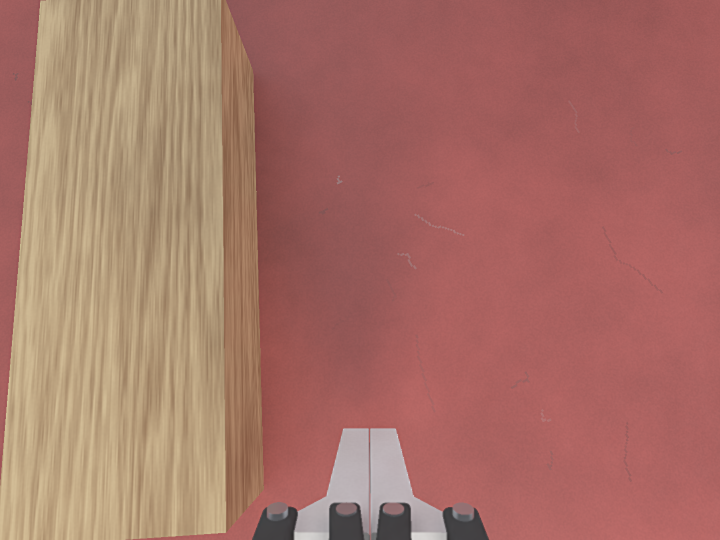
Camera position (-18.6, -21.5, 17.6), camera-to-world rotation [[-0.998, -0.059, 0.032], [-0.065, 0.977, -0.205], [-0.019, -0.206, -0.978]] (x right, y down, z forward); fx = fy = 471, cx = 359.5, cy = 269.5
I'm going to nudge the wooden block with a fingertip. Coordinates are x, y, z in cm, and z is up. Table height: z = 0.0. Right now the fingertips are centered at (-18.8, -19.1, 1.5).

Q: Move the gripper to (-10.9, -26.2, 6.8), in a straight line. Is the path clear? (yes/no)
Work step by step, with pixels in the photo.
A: Path of the gripper's tip: (369, 444) to (70, 155)
Height above the table: 1.5 cm to 6.8 cm
After 4.9 cm, a finger hits the wooden block at (224, 365).
Answer: no

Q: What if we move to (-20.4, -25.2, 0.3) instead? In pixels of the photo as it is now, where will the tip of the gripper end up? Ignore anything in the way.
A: (422, 269)

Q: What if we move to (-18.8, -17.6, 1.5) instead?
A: (366, 494)
